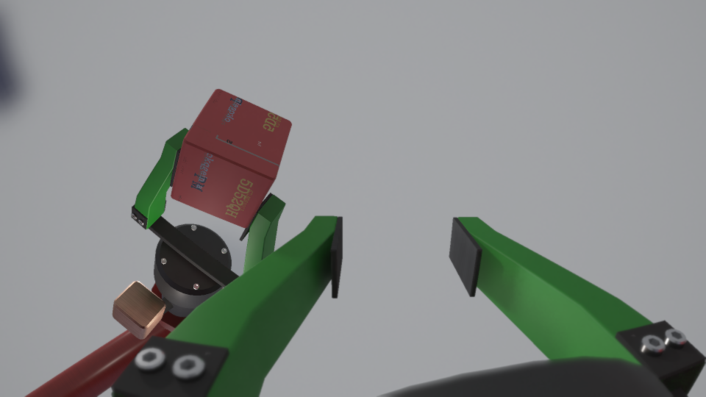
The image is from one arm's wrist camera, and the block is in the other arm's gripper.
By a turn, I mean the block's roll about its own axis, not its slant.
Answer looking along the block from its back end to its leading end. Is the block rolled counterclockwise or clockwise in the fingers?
clockwise
